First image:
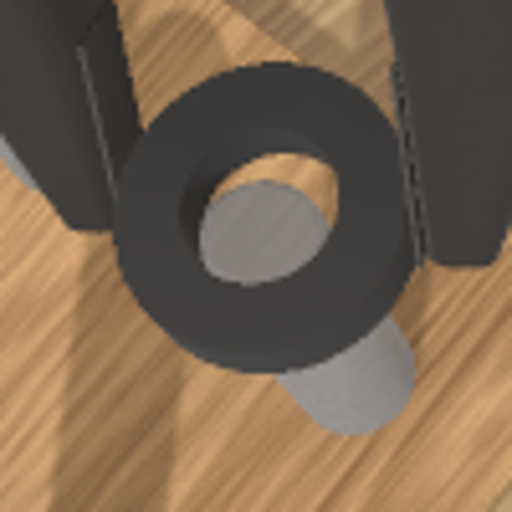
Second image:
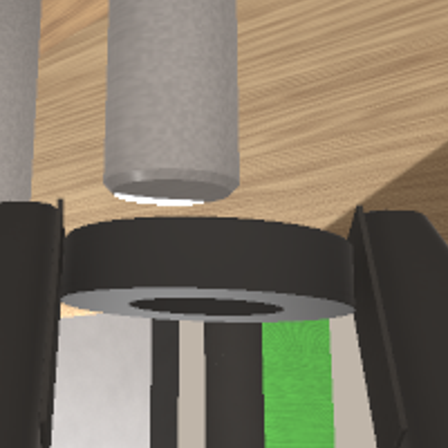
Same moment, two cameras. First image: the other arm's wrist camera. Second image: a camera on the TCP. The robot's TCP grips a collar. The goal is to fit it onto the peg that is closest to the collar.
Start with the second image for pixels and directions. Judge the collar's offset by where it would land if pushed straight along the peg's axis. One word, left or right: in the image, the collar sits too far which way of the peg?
right

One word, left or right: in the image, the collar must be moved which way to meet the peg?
left
